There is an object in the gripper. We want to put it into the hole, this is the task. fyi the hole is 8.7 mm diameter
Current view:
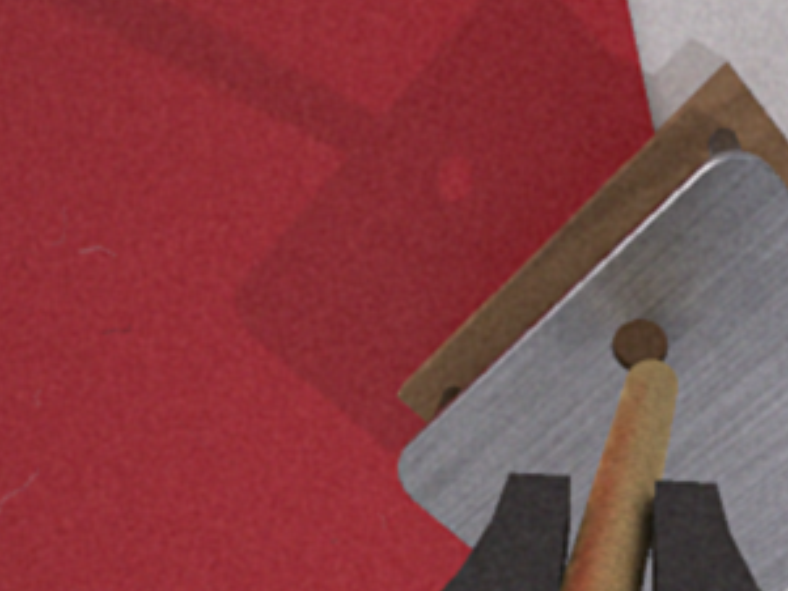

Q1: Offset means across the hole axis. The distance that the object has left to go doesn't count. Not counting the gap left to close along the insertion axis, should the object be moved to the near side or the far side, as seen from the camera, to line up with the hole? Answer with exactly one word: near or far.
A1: near
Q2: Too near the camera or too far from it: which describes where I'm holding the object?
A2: Too far from it.
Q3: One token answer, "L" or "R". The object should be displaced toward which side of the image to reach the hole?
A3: L
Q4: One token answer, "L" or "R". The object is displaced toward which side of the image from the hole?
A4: R
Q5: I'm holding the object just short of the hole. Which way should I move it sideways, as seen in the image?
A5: Left.
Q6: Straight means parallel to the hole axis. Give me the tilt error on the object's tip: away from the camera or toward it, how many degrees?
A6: Away from the camera, 4°
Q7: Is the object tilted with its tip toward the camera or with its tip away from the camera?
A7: It's tilted 4° with its tip away from the camera.
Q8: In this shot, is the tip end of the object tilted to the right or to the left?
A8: It's tilted to the right.
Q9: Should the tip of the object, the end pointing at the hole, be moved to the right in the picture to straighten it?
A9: No
